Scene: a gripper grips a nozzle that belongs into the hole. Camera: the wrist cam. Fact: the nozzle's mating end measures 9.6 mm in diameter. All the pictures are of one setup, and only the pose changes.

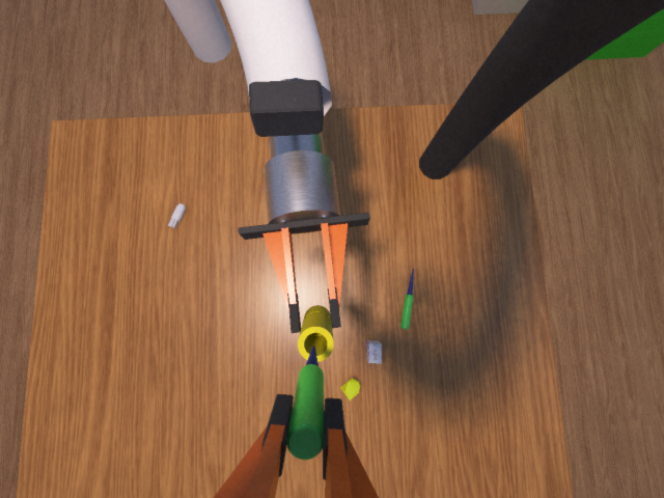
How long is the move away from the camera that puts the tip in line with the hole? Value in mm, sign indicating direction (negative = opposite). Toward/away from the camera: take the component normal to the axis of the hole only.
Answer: +1
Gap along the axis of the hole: 10 mm

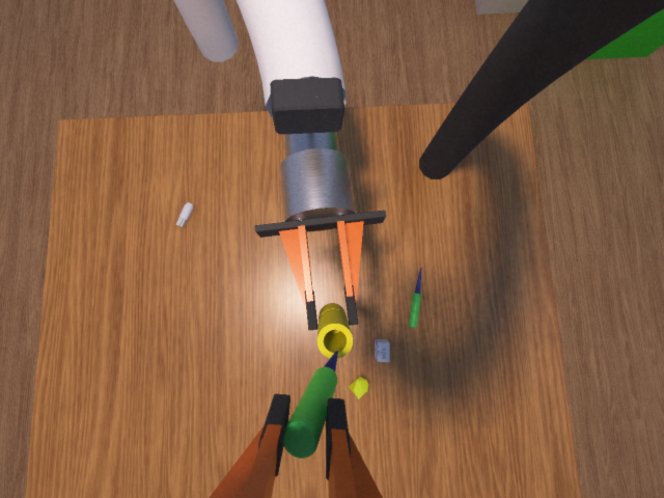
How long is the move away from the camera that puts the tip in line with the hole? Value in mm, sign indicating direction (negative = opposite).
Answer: -4
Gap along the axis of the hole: 12 mm

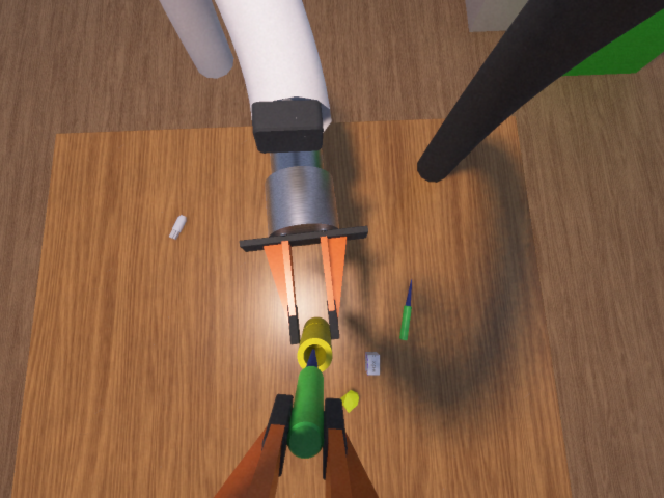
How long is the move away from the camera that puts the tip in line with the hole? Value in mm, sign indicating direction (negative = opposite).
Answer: +8
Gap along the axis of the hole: 13 mm

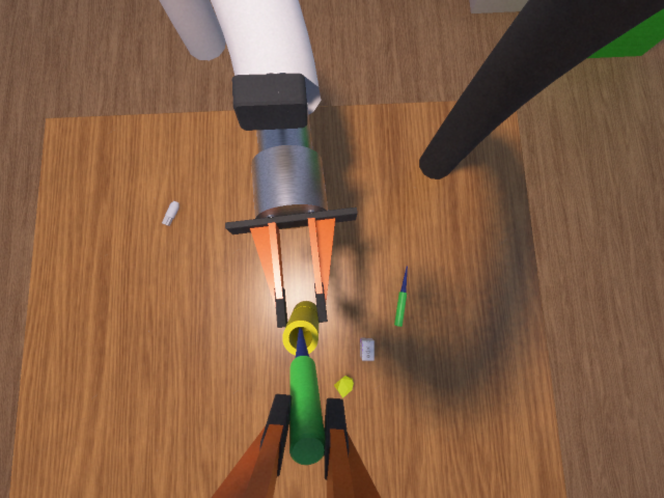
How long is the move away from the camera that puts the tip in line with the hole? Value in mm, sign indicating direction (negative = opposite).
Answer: +9
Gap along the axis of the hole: 11 mm

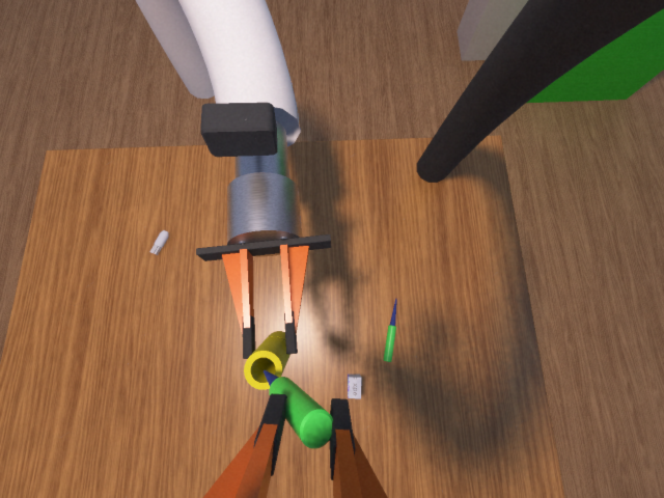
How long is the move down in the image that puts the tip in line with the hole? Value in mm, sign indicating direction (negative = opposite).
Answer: 0
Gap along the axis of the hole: 3 mm

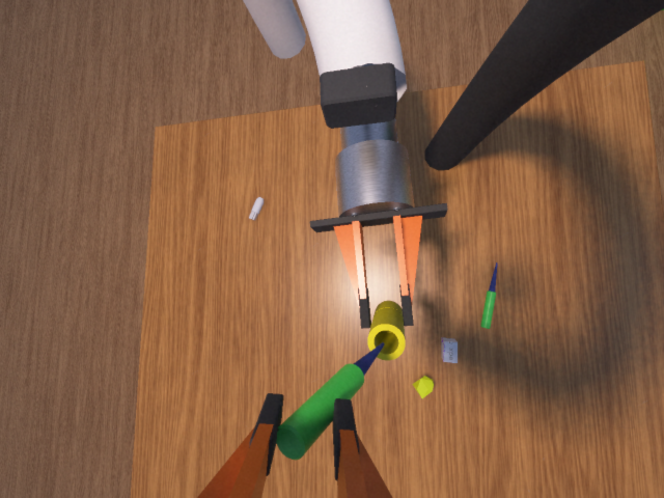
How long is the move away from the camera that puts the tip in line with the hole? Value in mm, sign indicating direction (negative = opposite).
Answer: +3
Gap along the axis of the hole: 12 mm

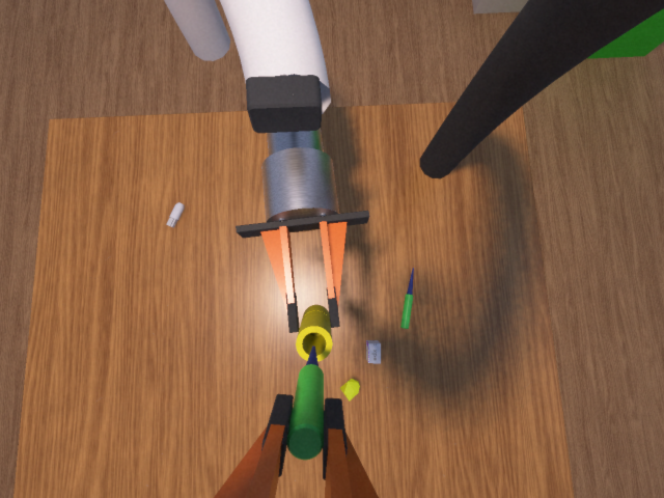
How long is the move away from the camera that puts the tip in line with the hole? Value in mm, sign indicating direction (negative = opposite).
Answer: 0
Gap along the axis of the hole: 6 mm

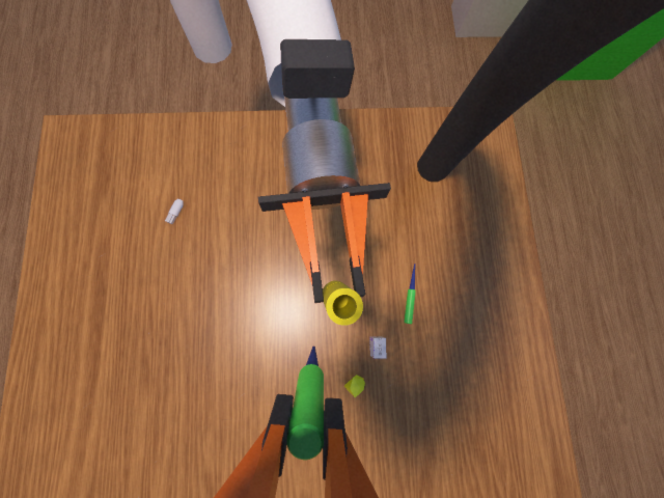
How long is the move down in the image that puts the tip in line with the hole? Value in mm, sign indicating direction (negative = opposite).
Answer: -27
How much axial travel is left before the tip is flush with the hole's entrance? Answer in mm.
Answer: Can't tell exactly from nearly end-on: probably 0 to 15 mm. A look from the side would help.
